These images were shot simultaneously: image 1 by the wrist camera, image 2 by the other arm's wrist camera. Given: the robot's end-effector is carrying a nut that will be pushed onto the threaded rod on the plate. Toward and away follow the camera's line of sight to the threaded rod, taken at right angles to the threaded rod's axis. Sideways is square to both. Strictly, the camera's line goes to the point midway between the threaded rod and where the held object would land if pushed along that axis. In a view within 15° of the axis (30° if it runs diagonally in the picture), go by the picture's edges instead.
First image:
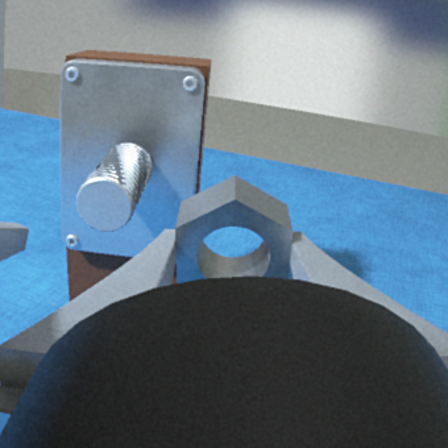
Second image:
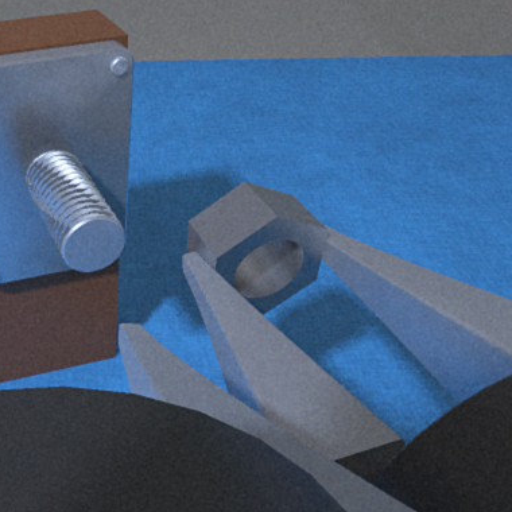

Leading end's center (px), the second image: [237, 232]
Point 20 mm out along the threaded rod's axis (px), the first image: [86, 233]
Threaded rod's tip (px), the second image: [94, 246]
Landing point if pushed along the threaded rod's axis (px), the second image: [229, 223]
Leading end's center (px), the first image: [233, 229]
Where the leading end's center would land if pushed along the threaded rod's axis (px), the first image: [233, 222]
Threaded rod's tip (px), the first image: [103, 206]
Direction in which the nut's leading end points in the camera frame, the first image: [0.02, -0.35, 0.94]
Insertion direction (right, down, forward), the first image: [0.01, -0.29, 0.96]
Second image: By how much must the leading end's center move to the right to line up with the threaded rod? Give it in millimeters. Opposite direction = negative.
-35
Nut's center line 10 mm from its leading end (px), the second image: [255, 253]
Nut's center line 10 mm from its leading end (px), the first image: [233, 245]
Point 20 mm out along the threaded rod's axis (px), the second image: [119, 289]
